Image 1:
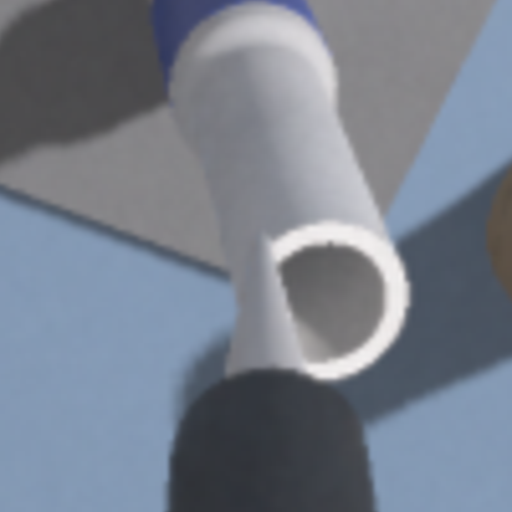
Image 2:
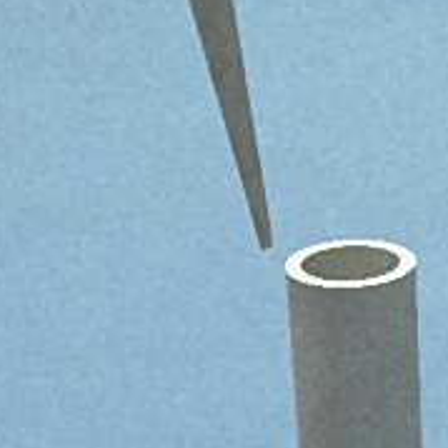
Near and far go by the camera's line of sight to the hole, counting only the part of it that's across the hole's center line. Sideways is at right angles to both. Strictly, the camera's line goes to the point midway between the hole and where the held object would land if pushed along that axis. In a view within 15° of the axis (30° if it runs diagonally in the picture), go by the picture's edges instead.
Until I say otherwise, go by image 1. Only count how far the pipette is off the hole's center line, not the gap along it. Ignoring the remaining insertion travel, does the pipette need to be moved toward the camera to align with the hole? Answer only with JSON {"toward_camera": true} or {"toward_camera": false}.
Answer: {"toward_camera": false}
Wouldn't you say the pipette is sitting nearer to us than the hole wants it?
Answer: Yes
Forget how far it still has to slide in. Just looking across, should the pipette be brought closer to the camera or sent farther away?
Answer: farther away
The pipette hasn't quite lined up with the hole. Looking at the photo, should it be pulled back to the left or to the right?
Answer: It should be pulled back to the right.
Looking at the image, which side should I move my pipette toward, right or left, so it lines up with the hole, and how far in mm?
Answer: Right, 3 mm
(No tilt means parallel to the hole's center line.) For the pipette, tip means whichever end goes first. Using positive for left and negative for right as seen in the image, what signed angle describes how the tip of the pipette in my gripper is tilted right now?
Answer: -3°
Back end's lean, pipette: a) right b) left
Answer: b
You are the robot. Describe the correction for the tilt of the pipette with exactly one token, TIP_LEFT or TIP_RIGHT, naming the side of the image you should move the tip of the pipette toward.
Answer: TIP_LEFT
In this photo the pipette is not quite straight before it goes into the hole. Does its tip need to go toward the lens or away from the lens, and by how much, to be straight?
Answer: Toward the lens, 7°
